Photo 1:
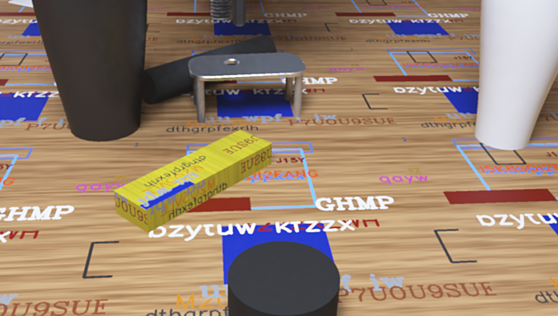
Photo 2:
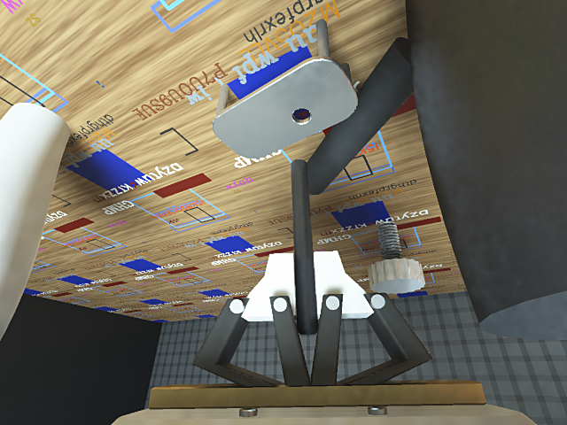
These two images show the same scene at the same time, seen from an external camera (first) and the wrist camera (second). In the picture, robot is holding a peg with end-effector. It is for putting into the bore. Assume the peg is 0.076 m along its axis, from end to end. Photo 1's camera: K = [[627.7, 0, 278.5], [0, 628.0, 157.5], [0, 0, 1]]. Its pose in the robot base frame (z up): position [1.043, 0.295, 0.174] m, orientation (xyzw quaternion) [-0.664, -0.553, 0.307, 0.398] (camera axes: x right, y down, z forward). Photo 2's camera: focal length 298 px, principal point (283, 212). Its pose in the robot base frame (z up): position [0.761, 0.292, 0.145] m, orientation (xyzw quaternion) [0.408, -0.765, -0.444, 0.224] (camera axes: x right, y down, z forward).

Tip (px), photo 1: (239, 25)
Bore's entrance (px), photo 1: (231, 62)
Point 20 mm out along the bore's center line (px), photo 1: (231, 31)
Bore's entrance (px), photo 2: (301, 116)
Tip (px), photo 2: (298, 162)
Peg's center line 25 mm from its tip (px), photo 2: (301, 209)
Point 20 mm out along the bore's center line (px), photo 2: (302, 147)
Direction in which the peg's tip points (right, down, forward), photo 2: [-0.02, -0.89, 0.45]
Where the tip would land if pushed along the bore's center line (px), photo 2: (298, 129)
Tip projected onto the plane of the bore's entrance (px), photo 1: (239, 58)
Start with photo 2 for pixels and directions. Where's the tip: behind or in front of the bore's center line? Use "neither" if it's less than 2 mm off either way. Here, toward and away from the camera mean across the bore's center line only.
Behind
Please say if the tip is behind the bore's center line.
Yes
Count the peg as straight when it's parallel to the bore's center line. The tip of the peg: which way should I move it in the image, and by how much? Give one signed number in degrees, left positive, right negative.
-2.1°
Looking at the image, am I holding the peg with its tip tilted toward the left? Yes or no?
Yes
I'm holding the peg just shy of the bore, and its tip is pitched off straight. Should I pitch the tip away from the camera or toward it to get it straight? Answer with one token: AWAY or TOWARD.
AWAY
